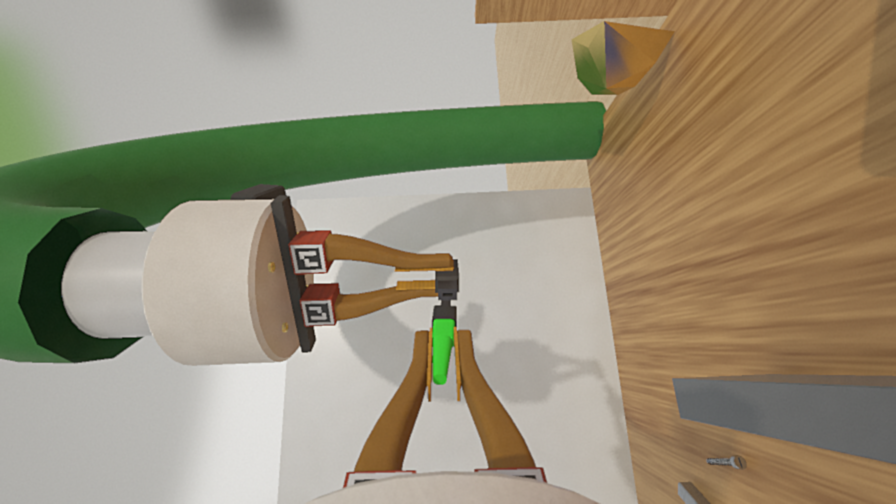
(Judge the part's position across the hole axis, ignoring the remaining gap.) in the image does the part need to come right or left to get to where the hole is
right

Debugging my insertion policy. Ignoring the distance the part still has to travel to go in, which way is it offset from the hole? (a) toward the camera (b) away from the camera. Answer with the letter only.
a

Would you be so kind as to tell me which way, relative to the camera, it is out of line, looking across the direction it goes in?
Toward the camera

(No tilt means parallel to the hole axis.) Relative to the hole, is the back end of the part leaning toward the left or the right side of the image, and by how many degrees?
Toward the left side, 3.4 degrees

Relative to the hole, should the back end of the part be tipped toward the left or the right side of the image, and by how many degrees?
Toward the right side, 3.4 degrees

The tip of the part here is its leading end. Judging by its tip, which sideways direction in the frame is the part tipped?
Right
